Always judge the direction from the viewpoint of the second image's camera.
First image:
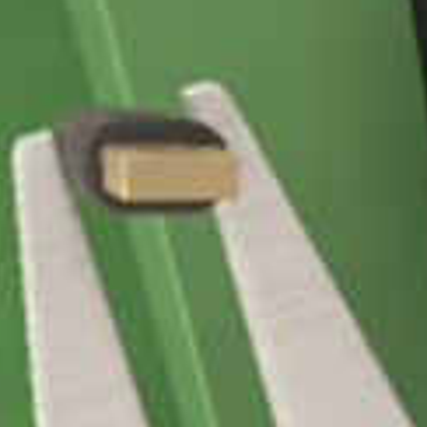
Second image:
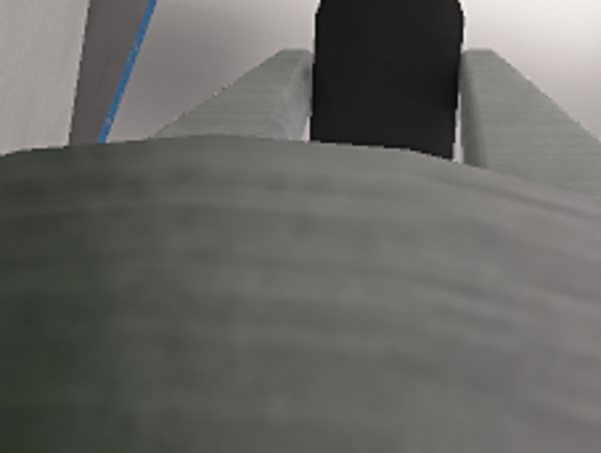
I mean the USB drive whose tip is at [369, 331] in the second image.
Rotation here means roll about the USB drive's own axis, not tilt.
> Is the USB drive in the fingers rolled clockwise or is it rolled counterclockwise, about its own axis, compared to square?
Counterclockwise

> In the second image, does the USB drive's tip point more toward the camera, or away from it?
Away

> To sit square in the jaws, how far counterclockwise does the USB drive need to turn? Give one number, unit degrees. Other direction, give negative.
-17.3
